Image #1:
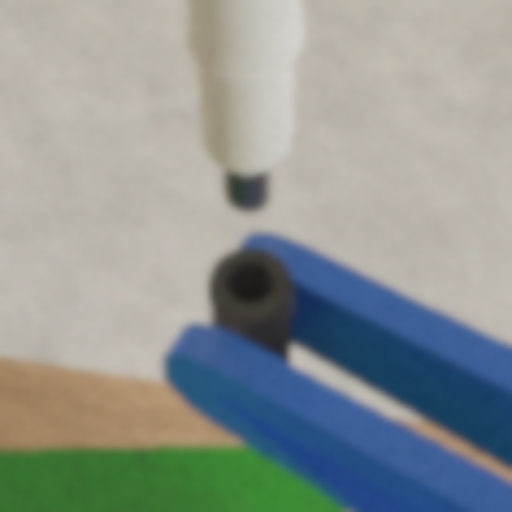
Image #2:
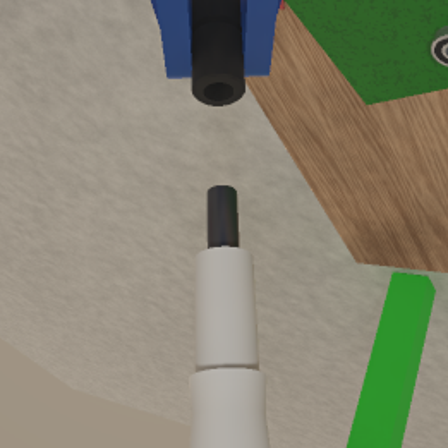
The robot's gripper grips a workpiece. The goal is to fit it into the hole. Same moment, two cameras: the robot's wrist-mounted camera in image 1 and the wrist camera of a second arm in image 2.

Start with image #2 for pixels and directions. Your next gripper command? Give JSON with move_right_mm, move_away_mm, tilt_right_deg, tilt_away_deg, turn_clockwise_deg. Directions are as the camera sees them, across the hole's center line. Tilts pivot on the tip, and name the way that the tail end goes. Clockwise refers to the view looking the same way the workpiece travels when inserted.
{"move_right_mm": 0.0, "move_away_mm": 0.0, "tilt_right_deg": 0, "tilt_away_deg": 0, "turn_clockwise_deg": 0}
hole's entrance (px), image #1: (250, 282)
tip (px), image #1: (248, 193)
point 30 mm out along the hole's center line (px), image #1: (246, 143)
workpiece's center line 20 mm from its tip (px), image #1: (245, 87)
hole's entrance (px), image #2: (218, 91)
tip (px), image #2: (221, 192)
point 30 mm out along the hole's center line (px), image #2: (223, 249)
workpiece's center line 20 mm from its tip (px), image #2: (225, 314)
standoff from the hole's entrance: 20.1 mm
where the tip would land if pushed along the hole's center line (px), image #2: (218, 91)
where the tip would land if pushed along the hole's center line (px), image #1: (250, 282)
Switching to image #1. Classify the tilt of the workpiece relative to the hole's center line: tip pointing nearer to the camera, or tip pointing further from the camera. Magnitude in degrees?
0°
